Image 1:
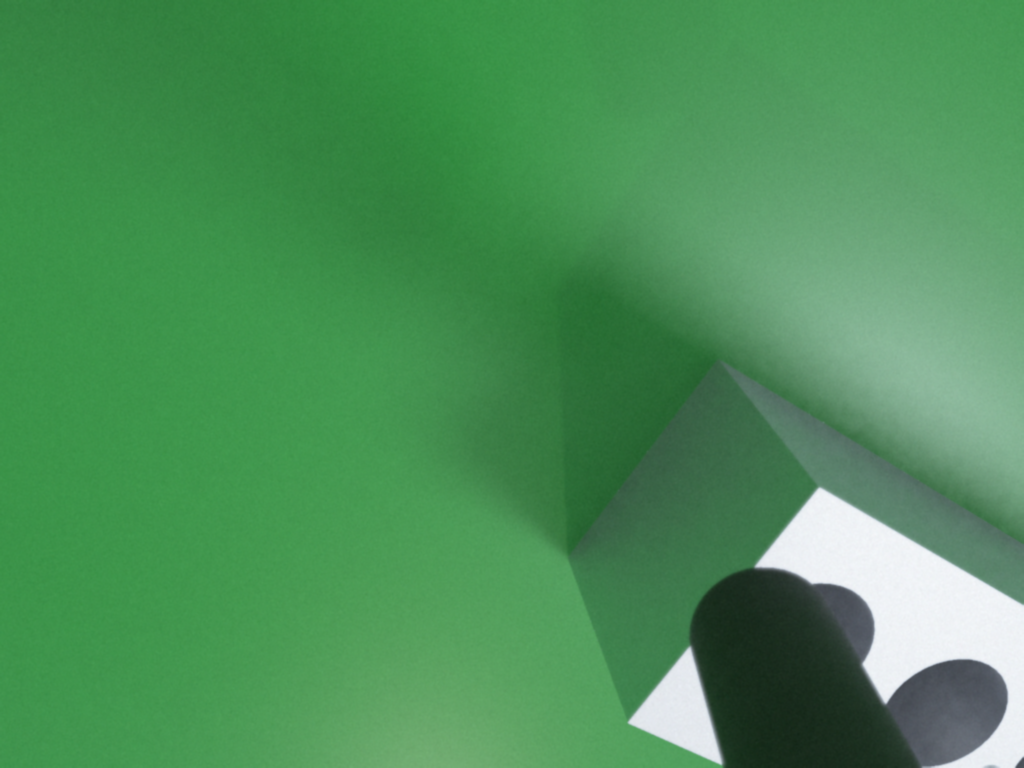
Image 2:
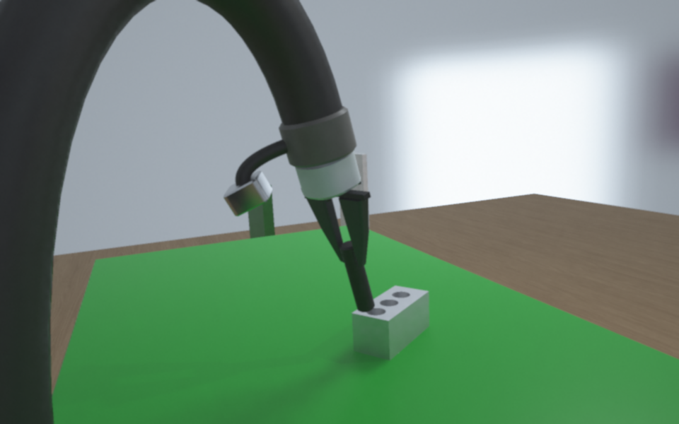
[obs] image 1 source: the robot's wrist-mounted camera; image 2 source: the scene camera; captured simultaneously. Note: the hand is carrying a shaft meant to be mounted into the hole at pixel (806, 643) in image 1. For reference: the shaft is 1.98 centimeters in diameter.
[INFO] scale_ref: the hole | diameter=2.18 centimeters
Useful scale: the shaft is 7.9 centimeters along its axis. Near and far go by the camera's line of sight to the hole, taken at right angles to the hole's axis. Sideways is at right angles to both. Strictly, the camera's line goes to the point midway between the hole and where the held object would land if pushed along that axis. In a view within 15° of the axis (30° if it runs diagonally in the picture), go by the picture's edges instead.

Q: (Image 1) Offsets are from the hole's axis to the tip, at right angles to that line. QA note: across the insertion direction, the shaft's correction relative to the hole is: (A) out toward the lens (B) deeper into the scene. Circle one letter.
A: B
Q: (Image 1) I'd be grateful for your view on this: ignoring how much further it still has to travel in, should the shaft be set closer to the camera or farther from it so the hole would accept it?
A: farther
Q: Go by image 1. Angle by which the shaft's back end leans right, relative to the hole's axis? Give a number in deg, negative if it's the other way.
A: -3
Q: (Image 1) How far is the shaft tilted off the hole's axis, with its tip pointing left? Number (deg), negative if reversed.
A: -3
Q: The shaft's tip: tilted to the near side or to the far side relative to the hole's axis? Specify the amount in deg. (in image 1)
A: far side, 15 degrees
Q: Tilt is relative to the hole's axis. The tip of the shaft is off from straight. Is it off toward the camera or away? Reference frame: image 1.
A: away
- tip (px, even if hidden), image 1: (759, 628)
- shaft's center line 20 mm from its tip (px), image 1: (788, 699)
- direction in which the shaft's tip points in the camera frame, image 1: [0.02, -0.24, 0.97]
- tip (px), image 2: (366, 308)
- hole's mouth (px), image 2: (376, 311)
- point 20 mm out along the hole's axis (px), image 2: (375, 294)
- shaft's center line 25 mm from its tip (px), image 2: (361, 288)
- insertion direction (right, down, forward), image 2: [0.05, 0.98, 0.17]
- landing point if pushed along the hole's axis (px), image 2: (366, 316)
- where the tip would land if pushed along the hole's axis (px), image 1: (737, 590)
